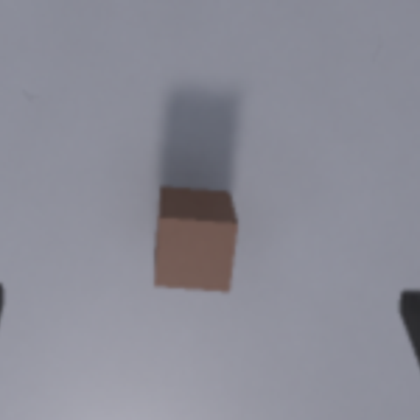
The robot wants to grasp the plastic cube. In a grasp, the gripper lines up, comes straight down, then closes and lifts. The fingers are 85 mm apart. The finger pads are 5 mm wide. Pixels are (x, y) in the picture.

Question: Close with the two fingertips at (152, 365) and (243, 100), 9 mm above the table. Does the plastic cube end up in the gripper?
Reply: Yes
